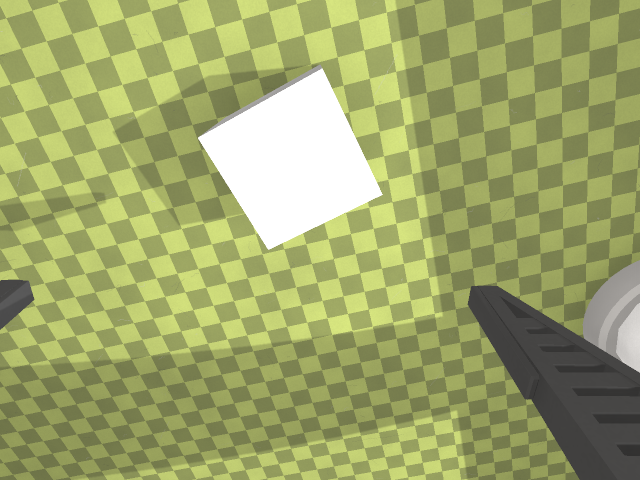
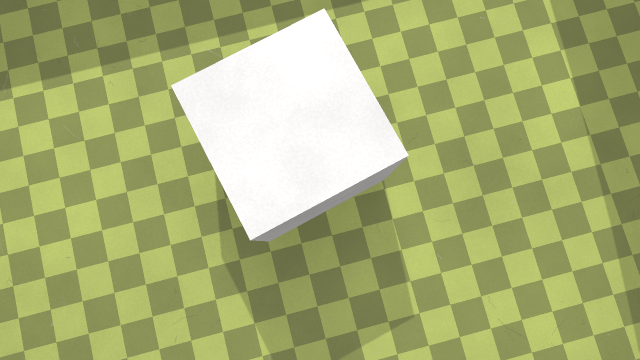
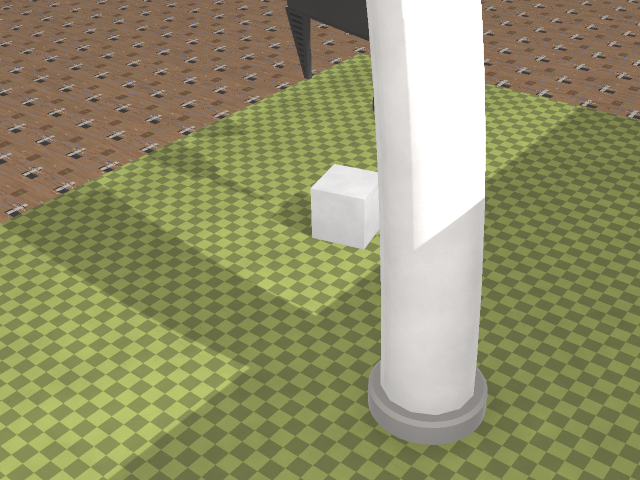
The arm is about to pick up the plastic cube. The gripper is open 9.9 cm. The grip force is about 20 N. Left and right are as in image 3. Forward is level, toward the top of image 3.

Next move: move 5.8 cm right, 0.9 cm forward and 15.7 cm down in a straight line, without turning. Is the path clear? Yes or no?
No
